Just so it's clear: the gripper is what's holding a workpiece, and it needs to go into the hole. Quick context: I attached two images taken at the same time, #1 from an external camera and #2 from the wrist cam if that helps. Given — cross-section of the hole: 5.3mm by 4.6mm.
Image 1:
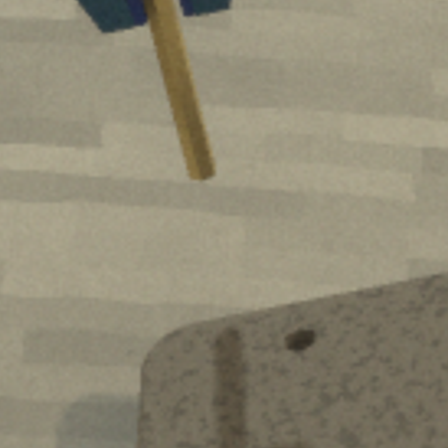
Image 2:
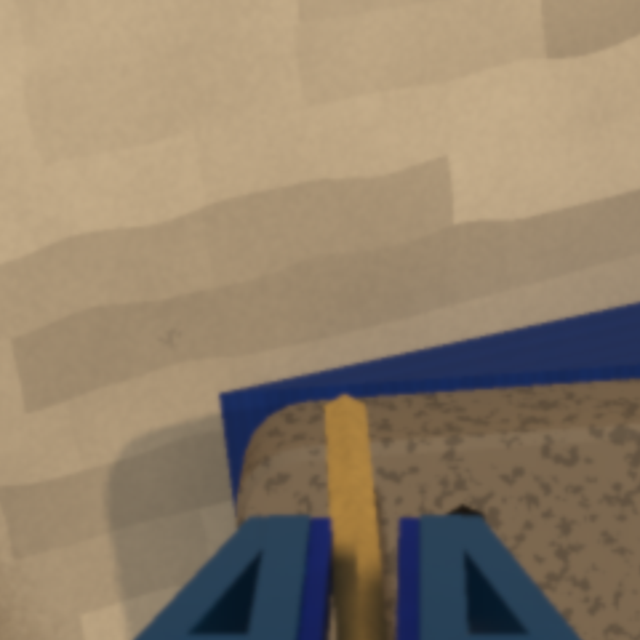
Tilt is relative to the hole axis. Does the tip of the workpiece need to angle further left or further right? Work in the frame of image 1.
Further right
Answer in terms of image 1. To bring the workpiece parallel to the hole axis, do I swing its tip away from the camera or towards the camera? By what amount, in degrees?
Towards, 1°
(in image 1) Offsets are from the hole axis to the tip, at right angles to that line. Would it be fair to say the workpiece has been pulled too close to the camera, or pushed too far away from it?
pushed
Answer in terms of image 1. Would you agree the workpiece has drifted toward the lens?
No
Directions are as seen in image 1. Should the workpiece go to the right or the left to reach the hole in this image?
The right
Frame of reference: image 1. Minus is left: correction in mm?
5.8 mm
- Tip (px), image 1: (203, 174)
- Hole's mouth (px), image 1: (299, 340)
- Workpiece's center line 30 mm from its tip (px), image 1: (159, 6)
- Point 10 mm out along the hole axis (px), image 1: (283, 288)
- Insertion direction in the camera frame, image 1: [0.31, 0.76, 0.57]
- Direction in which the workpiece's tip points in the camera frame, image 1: [0.25, 0.77, 0.59]
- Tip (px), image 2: (345, 414)
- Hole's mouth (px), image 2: (463, 526)
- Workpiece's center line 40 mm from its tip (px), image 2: (360, 622)
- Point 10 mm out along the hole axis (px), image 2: (465, 570)
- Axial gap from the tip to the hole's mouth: 17.6 mm
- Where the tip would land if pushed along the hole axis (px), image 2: (350, 345)
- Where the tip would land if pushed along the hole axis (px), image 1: (233, 263)
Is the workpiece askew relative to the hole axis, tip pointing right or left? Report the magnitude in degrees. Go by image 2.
Left, 4°
